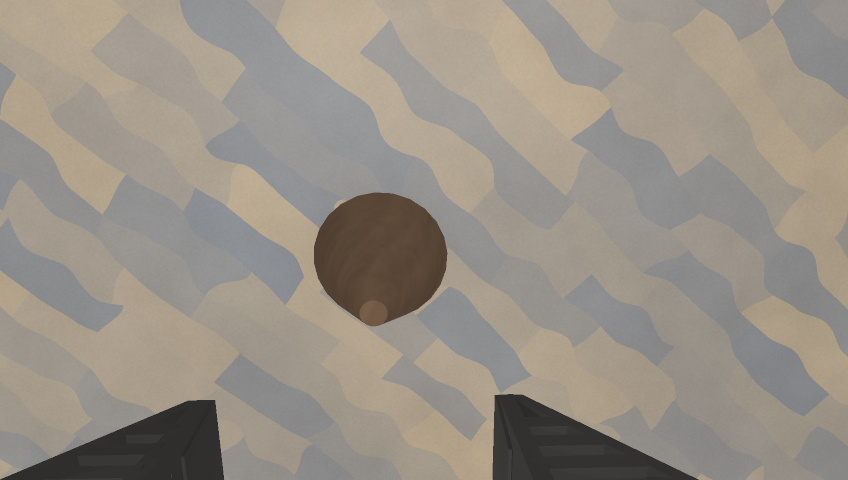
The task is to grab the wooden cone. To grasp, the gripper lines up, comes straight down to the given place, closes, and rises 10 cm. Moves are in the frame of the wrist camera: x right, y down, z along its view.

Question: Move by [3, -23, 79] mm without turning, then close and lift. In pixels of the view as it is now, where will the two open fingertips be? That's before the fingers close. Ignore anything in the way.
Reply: [312, 285] and [474, 282]

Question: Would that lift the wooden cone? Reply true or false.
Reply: true
